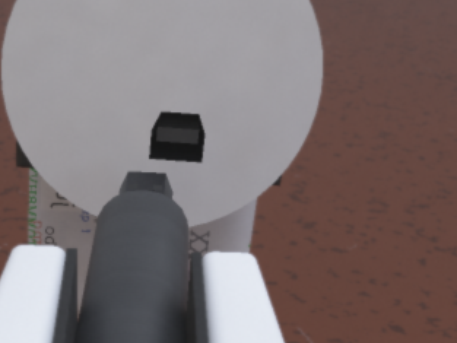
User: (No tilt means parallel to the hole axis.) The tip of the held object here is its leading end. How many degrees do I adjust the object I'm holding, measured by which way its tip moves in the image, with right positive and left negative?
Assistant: -3°
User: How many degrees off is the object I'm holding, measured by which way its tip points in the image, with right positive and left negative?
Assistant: 3°
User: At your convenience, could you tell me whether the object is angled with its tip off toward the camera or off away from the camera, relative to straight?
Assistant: Toward
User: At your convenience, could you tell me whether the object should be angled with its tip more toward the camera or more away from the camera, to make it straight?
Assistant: Away
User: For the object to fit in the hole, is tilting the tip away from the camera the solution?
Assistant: Yes
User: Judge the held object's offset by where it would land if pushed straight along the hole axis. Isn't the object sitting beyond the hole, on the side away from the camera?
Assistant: Yes
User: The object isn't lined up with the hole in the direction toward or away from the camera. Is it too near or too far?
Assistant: Too far
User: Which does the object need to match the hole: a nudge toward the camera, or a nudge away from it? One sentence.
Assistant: It needs a nudge toward the camera.
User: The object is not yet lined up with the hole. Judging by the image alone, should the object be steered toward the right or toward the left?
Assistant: Toward the right
